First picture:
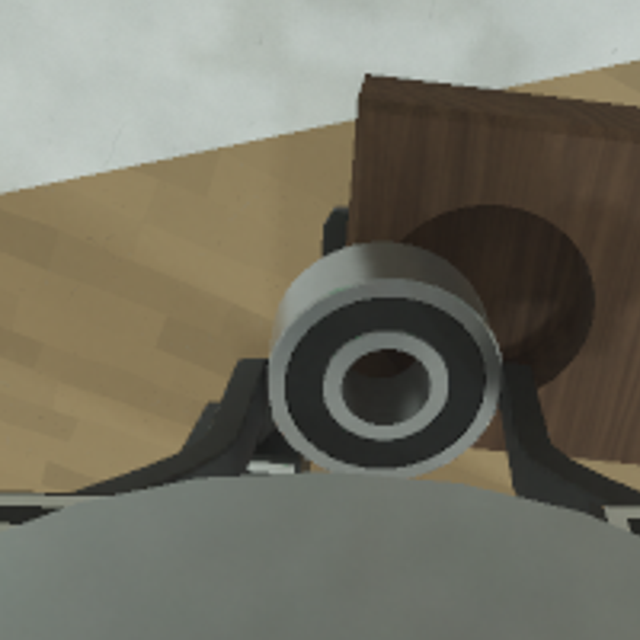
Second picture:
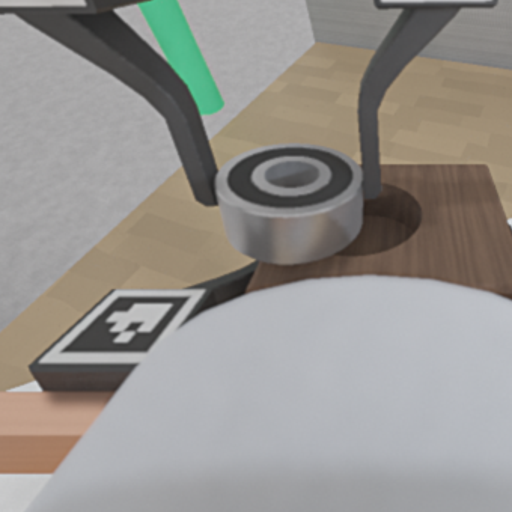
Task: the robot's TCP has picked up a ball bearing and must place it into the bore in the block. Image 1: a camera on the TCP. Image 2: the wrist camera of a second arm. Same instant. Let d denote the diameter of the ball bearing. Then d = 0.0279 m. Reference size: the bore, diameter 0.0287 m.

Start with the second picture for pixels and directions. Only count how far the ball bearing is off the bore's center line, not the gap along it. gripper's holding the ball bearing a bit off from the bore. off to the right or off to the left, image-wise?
to the left
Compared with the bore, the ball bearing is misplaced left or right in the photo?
Left
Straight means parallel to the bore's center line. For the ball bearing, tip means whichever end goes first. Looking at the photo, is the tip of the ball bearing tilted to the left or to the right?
To the left.
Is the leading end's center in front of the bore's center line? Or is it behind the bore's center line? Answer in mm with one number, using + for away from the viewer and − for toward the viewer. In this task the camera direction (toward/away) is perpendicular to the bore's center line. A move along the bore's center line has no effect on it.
-1.7
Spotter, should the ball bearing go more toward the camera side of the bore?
No
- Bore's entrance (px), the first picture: (483, 310)
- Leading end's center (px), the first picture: (380, 343)
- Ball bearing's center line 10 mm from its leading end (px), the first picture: (385, 383)
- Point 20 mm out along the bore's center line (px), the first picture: (496, 392)
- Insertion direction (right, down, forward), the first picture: [0.00, -0.49, 0.87]
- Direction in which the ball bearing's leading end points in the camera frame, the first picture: [-0.10, -0.49, 0.87]
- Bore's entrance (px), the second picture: (359, 213)
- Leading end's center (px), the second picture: (296, 218)
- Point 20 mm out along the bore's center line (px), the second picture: (352, 131)
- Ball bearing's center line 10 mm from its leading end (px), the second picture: (292, 178)
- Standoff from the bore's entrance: 2.4 mm
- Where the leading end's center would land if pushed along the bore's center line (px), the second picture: (298, 227)
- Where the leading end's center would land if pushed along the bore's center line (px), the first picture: (381, 334)
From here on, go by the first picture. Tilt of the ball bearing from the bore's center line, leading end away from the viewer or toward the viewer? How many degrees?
0°
